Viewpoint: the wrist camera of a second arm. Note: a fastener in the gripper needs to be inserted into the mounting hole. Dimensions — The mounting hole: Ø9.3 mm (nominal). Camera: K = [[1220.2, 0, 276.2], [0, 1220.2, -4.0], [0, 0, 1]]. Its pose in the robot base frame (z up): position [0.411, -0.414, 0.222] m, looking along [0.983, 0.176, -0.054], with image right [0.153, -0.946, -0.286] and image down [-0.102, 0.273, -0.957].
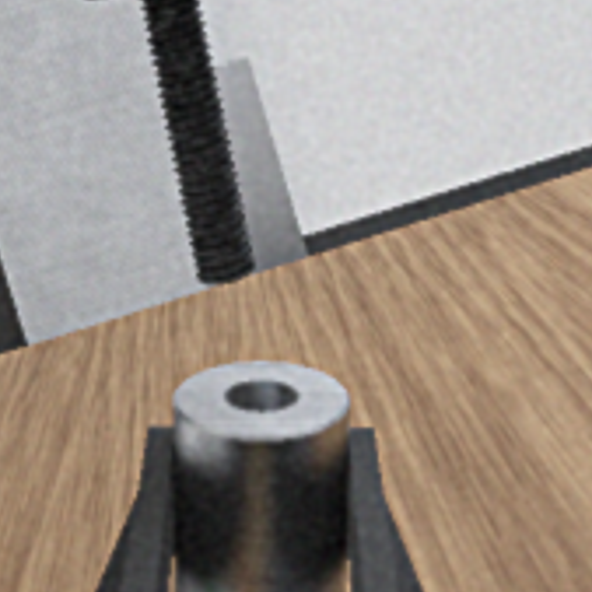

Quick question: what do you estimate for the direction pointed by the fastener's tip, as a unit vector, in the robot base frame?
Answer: [0.04, 0.10, -0.99]
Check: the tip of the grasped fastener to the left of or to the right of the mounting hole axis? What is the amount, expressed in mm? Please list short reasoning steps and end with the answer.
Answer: Tip at (227, 274), mounting hole at (261, 395)
Gap along the axis ≈ 12.0 mm
Pushed straight in, it lands at (226, 363)
Its miss has a component of 35.0 px left
Scale that way ≈ 7.9 px/mm
Offset = 35.0 / 7.9 = 4.4 mm
Answer: left, 4.4 mm
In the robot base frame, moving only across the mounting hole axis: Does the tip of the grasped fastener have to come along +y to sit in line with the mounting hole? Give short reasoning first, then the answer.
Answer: Move right ≈ 4.4 mm, along [0.18, -0.94, -0.29]
Move to the far side ≈ -9.7 mm, along [0.98, 0.17, 0.05]
y: 4.4 × -0.94 + -9.7 × 0.17 = -5.8 mm
Answer: no
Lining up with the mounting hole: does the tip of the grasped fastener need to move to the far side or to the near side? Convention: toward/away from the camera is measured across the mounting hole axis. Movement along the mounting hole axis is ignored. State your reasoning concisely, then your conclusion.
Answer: Tip at (227, 274), mounting hole at (261, 395)
Gap along the axis ≈ 12.0 mm
Pushed straight in, it lands at (226, 363)
Its miss has a component of 31.9 px to the far side
Scale that way ≈ 3.29 px/mm
Offset = 31.9 / 3.29 = 9.7 mm
Answer: near side
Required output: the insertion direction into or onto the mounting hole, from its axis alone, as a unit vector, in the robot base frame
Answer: [0.00, 0.30, -0.95]
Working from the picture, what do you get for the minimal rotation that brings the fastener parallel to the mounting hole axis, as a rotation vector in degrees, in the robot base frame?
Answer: [11, 2, 1]
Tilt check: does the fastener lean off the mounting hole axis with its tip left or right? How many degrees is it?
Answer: right, 12 degrees
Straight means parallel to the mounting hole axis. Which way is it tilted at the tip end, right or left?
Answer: right
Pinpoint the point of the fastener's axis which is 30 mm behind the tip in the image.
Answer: (180, 49)
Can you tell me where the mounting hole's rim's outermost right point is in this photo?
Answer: (299, 395)
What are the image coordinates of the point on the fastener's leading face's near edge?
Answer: (226, 284)
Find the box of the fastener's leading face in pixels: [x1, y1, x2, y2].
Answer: [198, 263, 256, 286]
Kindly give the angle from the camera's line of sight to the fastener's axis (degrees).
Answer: 71 degrees
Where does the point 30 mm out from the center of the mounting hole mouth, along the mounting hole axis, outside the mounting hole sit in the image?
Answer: (263, 155)
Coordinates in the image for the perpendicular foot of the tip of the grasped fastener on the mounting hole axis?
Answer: (262, 300)
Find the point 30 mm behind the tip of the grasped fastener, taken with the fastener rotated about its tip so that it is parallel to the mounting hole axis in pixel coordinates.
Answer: (228, 44)
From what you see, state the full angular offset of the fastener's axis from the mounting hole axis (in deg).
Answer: 12 degrees
